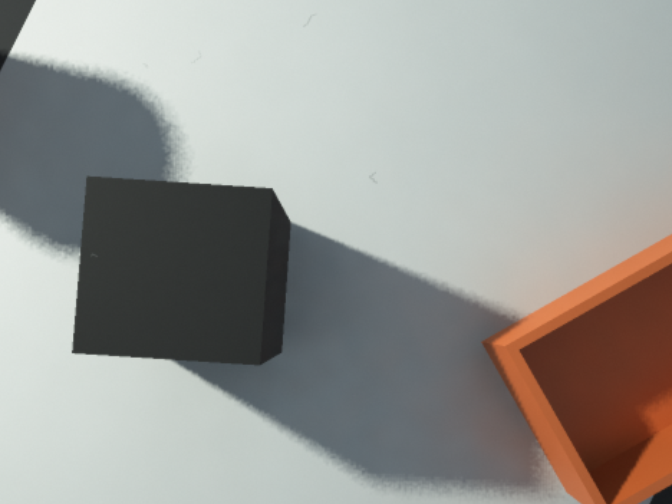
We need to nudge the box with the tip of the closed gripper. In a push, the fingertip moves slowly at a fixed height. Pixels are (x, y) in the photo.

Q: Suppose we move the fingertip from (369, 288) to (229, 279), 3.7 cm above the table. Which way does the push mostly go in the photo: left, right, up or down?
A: left

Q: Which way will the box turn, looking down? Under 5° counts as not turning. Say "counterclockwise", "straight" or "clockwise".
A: straight
